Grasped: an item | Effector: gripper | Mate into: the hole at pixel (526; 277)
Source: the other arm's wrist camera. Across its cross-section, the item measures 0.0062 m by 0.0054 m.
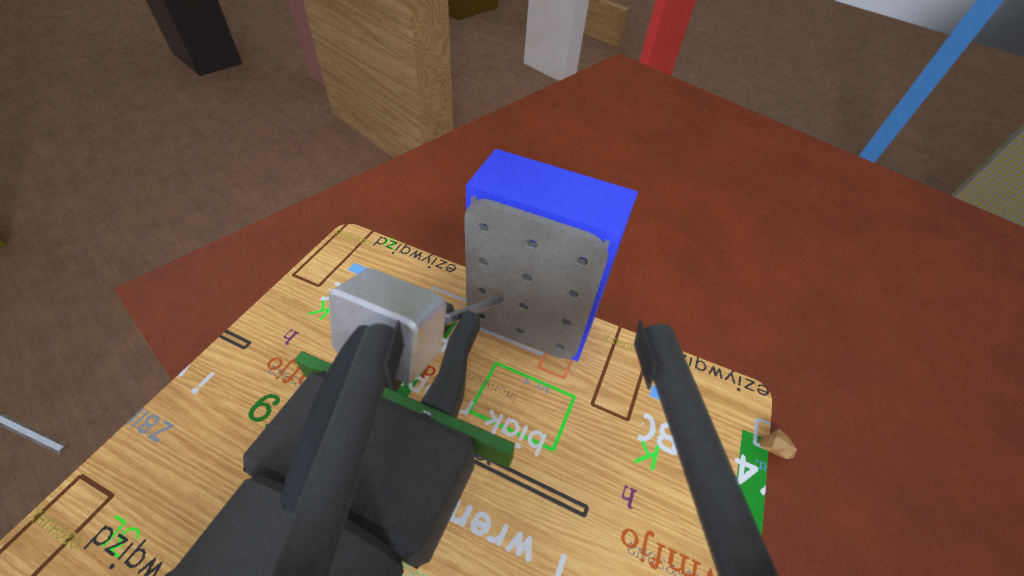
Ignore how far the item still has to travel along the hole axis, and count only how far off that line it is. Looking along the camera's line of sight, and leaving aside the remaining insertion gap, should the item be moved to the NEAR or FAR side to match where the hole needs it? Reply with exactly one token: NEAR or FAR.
NEAR
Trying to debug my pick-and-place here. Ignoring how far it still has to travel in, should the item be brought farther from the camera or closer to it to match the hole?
Closer
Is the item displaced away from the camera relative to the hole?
Yes
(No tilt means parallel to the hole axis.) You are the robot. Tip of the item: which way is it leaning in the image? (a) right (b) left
a
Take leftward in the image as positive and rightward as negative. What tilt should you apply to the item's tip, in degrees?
21°
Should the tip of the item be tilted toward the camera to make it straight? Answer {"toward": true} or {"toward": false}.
{"toward": true}
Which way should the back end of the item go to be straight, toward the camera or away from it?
Away from the camera, by 26°.
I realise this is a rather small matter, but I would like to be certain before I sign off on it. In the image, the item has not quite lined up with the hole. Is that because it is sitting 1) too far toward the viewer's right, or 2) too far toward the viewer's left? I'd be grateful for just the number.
2
